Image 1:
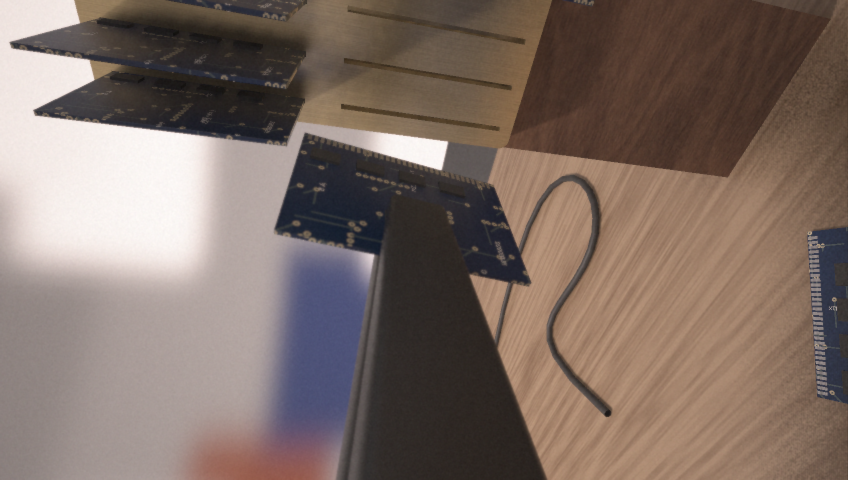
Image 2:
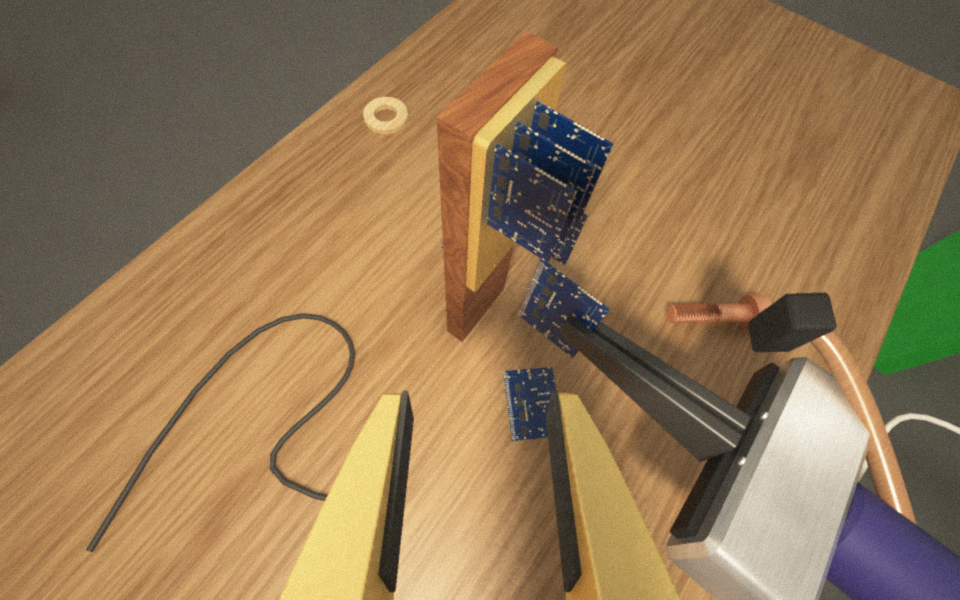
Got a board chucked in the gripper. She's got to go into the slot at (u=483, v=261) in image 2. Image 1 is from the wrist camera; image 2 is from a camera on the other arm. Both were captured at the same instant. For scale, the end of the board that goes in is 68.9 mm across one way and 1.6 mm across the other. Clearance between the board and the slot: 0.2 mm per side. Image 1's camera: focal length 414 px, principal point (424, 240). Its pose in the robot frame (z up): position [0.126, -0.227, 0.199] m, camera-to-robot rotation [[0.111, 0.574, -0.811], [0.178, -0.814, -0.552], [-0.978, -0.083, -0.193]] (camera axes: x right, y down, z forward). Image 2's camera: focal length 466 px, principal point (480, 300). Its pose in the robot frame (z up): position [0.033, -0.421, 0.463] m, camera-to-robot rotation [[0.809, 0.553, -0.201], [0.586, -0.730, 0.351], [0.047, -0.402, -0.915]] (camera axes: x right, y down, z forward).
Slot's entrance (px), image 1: (423, 118)
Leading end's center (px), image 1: (404, 161)
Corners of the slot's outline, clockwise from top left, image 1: (343, 104), (498, 126), (497, 131), (343, 109)
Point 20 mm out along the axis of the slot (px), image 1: (429, 135)
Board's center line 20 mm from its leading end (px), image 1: (407, 193)
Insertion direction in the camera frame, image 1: [-0.11, -0.57, 0.81]
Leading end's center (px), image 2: (528, 288)
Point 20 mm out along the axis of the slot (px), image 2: (506, 276)
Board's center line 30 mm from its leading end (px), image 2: (563, 316)
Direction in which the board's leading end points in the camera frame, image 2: [-0.76, -0.61, 0.24]
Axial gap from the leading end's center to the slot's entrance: 39.2 mm
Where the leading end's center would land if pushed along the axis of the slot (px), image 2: (481, 257)
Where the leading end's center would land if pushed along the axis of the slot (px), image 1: (397, 123)
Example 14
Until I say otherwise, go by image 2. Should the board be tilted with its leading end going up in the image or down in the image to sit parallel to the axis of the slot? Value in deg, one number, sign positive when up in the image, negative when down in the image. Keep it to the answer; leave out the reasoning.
-4.1
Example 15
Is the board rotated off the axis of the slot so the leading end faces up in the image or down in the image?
Up
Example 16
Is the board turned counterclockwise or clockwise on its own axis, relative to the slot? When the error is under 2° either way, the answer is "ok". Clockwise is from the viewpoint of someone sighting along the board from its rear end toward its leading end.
Clockwise
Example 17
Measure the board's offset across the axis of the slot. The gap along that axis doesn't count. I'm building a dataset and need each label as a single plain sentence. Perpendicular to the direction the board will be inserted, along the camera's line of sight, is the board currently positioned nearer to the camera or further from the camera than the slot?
It is positioned nearer to the camera.
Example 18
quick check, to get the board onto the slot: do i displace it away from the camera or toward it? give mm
away from the camera, 11.1 mm
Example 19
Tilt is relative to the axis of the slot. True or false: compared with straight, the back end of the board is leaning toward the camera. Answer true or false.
true
